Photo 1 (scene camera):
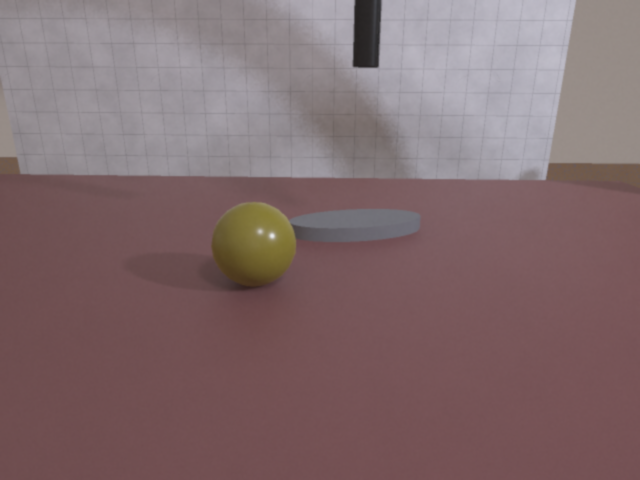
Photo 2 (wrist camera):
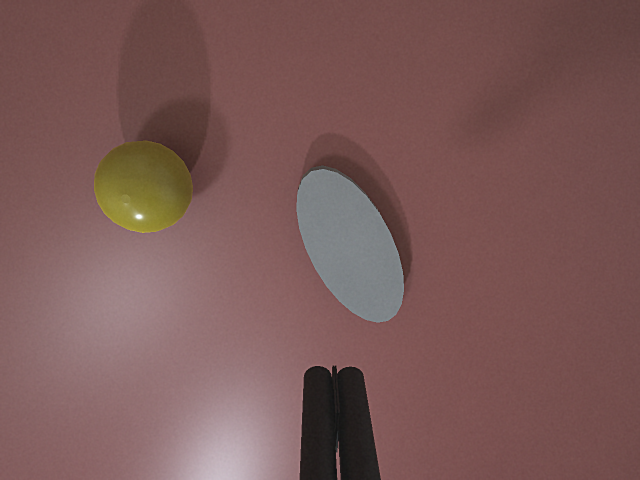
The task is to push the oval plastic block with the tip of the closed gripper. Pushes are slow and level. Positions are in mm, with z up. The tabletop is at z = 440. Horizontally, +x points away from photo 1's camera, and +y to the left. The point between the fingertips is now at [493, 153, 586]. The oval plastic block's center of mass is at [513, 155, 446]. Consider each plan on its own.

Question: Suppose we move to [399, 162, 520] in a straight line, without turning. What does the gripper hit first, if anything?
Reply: Nothing

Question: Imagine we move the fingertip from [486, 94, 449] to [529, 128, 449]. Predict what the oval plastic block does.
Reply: It slides, and turns counterclockwise by about 30° (seen from above).

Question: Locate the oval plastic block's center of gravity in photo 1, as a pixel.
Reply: [355, 224]

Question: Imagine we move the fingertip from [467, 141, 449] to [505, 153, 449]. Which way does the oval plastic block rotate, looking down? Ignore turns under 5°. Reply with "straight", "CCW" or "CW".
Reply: straight

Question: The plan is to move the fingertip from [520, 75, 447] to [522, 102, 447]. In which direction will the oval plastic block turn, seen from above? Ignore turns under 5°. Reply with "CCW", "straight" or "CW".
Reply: straight

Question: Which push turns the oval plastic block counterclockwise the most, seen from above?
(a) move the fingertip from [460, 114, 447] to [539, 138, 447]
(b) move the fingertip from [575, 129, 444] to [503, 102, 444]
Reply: (a)

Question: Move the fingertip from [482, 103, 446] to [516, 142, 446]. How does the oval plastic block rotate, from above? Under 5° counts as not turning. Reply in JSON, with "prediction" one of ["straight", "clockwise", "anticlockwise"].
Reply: {"prediction": "anticlockwise"}

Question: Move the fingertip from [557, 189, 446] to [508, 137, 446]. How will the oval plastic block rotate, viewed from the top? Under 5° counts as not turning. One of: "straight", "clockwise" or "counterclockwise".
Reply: clockwise

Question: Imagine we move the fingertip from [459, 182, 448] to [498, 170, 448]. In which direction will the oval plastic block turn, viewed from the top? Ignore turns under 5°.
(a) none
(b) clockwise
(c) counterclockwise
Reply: b

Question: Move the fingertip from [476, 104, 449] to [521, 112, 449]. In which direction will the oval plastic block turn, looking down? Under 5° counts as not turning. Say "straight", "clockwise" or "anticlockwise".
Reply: anticlockwise

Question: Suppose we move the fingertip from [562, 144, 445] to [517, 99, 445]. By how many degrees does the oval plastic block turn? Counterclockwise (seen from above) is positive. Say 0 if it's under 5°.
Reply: -30

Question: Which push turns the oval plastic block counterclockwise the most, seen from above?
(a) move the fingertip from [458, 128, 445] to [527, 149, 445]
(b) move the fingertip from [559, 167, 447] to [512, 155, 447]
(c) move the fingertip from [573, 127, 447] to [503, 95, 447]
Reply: (a)
